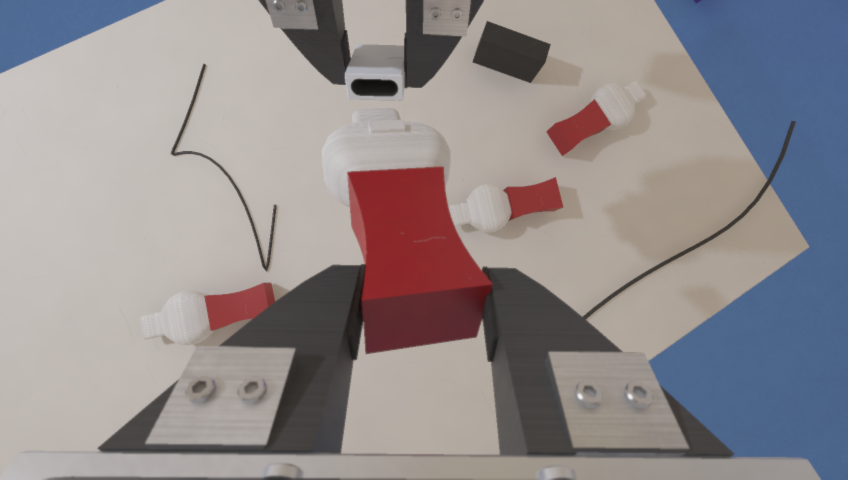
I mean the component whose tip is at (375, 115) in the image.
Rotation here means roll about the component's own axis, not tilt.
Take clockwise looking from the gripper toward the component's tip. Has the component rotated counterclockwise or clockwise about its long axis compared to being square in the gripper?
clockwise
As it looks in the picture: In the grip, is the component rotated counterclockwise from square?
no
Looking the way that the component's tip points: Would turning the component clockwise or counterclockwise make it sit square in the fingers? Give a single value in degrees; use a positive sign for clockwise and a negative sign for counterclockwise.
-3
